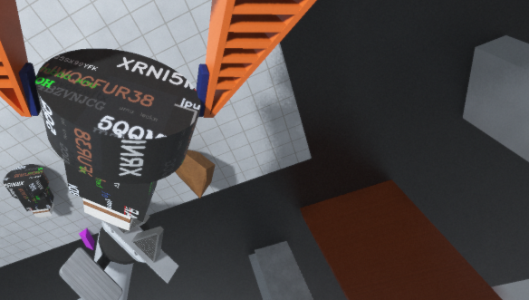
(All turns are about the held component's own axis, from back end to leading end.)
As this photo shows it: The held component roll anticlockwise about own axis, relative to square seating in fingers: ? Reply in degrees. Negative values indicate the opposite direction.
-19
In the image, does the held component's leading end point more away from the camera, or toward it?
Away
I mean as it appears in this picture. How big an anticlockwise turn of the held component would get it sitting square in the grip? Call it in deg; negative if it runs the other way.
19
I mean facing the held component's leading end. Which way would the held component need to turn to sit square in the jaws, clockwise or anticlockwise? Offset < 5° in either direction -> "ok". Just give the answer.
Clockwise
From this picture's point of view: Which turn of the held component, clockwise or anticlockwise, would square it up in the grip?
Anticlockwise
